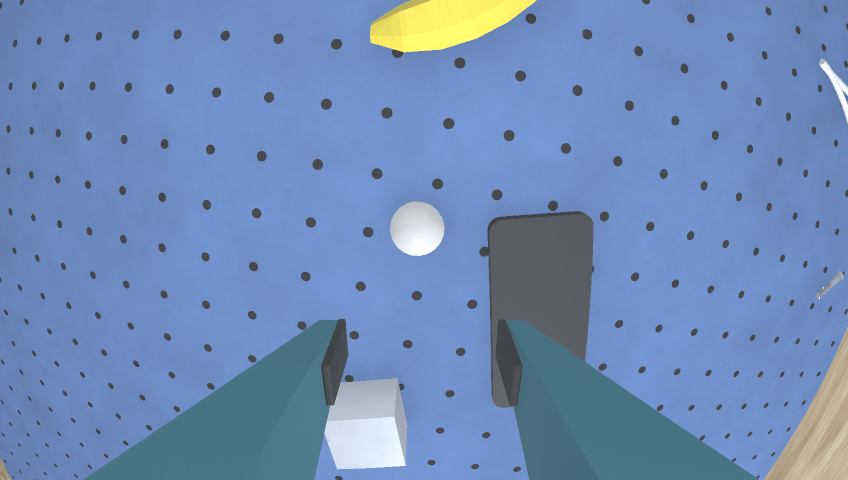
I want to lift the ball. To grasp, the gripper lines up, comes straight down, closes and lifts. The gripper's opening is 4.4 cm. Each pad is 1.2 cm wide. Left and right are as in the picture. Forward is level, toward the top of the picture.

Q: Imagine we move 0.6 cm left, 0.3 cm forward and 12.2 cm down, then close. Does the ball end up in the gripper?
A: No
